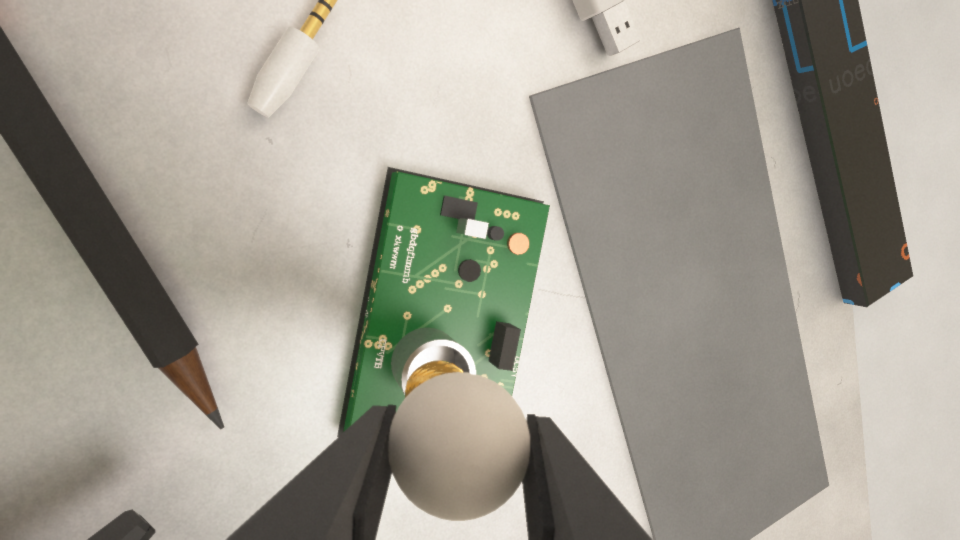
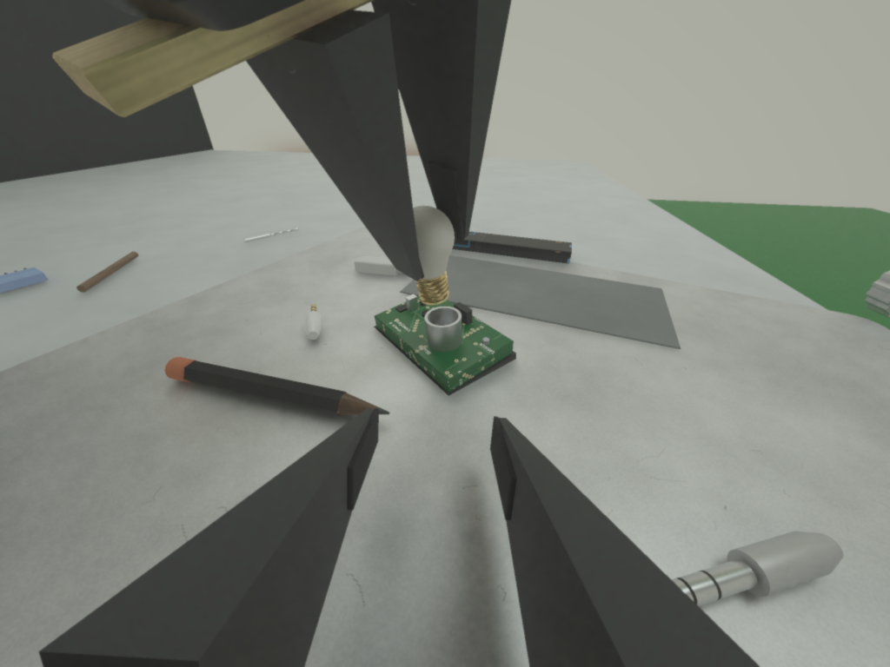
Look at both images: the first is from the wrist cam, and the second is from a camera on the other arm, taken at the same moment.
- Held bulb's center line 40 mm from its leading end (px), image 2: (420, 210)
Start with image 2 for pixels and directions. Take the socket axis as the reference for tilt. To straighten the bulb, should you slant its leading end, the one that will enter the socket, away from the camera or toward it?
toward
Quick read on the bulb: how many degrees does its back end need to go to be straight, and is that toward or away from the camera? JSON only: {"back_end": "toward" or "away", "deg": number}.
{"back_end": "away", "deg": 5}
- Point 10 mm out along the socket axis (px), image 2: (441, 298)
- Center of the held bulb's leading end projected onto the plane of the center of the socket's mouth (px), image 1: (423, 374)
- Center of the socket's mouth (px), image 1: (439, 377)
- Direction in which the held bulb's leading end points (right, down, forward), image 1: [-0.20, -0.11, 0.97]
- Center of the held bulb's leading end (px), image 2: (434, 296)
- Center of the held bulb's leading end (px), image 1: (436, 390)
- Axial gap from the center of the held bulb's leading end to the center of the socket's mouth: 12.7 mm
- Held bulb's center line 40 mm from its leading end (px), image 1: (471, 472)
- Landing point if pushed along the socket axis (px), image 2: (436, 319)
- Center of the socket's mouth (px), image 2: (442, 316)
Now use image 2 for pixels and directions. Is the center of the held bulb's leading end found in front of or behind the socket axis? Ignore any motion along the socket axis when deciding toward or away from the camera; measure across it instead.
In front
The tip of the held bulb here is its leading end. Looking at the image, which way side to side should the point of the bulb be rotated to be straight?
Left
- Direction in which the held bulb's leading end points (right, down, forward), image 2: [0.11, 0.73, 0.67]
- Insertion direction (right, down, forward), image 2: [0.06, 0.79, 0.61]
